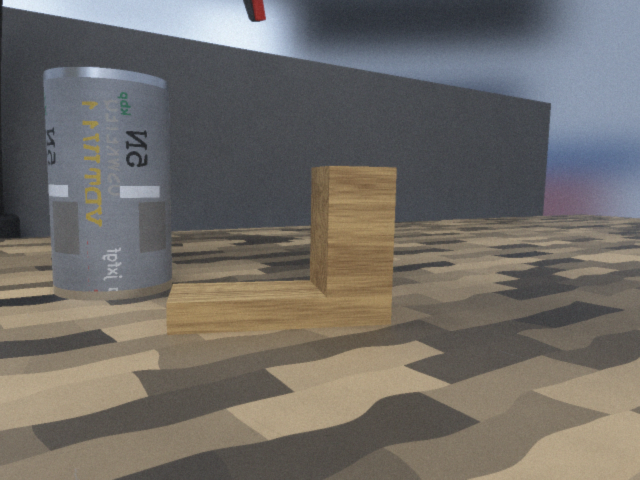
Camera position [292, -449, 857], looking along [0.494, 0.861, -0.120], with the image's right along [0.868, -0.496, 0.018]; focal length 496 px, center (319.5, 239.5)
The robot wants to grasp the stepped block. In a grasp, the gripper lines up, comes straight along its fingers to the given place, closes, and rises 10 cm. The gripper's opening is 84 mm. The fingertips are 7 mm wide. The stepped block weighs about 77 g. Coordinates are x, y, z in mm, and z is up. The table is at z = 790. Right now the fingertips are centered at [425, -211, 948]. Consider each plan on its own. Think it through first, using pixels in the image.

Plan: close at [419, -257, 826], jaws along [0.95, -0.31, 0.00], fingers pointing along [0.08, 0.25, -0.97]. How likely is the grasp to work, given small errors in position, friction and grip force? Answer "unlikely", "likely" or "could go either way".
Open fingertips: [259, 247] and [433, 245]
Their height above the table: 36 mm
Way in: clear.
The fingers overlap it by 37 mm from their tips.
Width at the pads: 30 mm
Once gripped, the pads press on it head-on.
Weight: about 77 g
Center of mass: [319, 260]
The pads can hold that.
Answer: likely

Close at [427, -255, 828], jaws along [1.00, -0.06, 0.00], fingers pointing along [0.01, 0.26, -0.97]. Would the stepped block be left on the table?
Open fingertips: [280, 245] and [432, 238]
Their height above the table: 38 mm
Way in: clear.
The fingers overlap it by 37 mm from their tips.
Width at the pads: 33 mm
Once gripped, the pads press on it about 5° from head-on.
Weight: about 77 g
Center of mass: [319, 260]
The pads can hold that.
Answer: No

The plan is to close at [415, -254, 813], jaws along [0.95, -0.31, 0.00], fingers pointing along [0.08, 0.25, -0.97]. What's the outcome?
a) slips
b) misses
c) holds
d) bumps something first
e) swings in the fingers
Open fingertips: [250, 275] and [423, 272]
Their height above the table: 23 mm
Way in: clear.
The fingers overlap it by 47 mm from their tips.
Width at the pads: 31 mm
Once gripped, the pads press on it head-on.
Weight: about 77 g
Center of mass: [319, 260]
The pads can hold that.
Answer: c

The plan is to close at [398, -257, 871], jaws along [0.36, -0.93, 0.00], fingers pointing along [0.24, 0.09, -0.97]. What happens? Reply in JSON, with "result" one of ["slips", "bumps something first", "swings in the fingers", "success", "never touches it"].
Open fingertips: [246, 150] and [396, 145]
Their height above the table: 81 mm
Way in: clear.
Between the pads: nothing. They close 10 mm short of it.
Answer: {"result": "never touches it"}

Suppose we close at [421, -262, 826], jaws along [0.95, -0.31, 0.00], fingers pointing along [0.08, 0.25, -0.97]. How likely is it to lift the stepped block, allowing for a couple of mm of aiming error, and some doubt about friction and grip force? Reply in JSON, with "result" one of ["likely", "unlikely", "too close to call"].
Open fingertips: [269, 249] and [445, 247]
Their height above the table: 36 mm
Way in: clear.
The fingers overlap it by 24 mm from their tips.
Width at the pads: 30 mm
Once gripped, the pads press on it head-on.
Weight: about 77 g
Center of mass: [319, 260]
The pads can hold that.
Answer: {"result": "likely"}

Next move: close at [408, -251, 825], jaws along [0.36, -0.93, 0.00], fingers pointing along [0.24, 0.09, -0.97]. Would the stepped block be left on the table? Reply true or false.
Open fingertips: [259, 241] and [402, 260]
Their height above the table: 35 mm
Way in: clear.
The fingers overlap it by 36 mm from their tips.
They meet a corner or a slope.
That's too steep for friction to hold.
Answer: true
